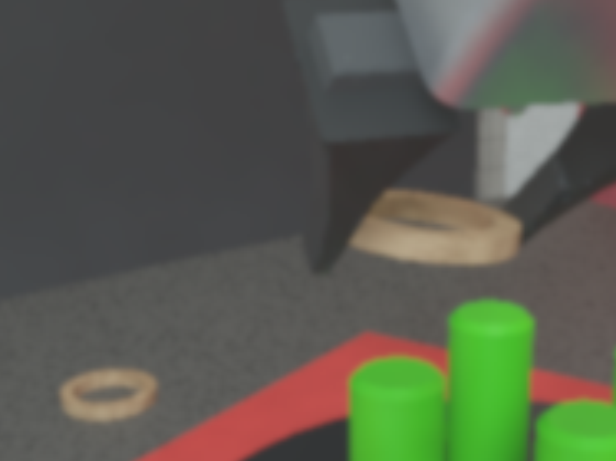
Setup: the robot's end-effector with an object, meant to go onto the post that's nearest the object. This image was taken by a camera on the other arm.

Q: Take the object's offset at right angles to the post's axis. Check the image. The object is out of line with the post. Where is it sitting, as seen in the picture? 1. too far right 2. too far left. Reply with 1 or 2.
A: 1

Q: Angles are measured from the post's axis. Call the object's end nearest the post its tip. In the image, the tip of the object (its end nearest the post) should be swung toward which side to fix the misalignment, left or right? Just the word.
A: right

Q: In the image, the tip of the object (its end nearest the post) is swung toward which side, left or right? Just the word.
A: left

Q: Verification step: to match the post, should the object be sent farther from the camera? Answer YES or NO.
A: NO

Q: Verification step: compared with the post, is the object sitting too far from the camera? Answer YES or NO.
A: YES

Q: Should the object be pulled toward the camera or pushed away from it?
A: pulled

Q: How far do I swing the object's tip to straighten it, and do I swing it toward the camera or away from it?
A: 2°, away from the camera

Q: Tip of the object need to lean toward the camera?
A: No
